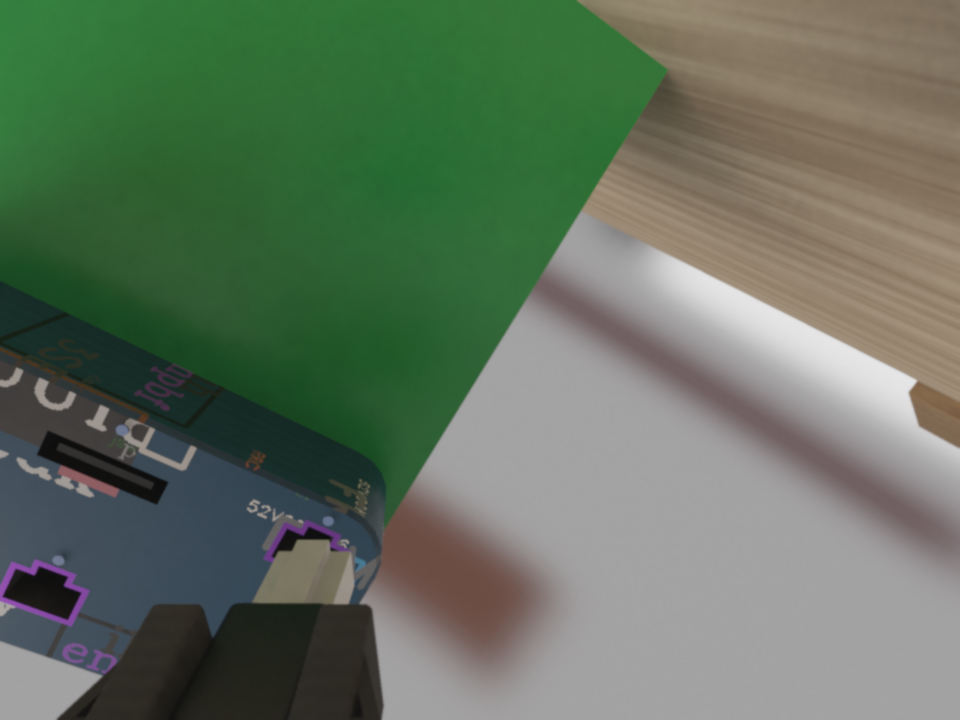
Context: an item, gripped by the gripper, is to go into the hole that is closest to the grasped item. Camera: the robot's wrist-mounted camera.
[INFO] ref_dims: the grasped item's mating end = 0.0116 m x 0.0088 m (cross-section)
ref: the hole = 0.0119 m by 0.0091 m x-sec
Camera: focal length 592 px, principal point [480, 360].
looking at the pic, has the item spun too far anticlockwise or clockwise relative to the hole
anticlockwise
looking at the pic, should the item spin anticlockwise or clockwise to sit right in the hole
clockwise
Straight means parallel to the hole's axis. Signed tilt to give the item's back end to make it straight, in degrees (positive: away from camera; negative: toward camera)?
-5.3°
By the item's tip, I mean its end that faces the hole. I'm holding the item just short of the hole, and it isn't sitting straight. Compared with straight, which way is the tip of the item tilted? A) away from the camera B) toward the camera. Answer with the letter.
B
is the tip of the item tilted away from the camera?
no
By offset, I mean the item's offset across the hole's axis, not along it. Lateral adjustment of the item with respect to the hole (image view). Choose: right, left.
Left
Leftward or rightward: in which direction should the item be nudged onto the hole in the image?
Leftward
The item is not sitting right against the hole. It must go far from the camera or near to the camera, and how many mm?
Far from the camera, by 9.6 mm.
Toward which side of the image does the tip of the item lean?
Right
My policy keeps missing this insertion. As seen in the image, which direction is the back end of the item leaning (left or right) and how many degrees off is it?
Left, 6.0 degrees
